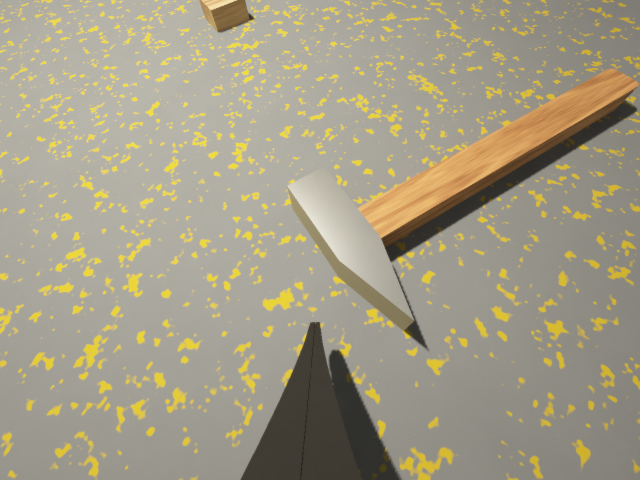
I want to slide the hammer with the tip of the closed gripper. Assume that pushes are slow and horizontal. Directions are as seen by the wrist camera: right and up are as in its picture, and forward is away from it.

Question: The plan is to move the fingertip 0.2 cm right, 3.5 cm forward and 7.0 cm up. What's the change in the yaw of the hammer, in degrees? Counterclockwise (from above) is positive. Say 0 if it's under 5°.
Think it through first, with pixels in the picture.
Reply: The push goes from [315, 328] to [320, 200].
In the picture, it goes mostly up.
The center of mass is at [365, 224]. Projected to the push's height, it's at [367, 216].
The push's line passes left of the center of mass.
Pushing up, left of the center of mass, turns it clockwise.
Answer: -11

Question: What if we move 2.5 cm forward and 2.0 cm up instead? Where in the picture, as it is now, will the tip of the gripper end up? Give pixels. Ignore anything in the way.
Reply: [316, 282]

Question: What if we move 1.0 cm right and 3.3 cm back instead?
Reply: [338, 353]
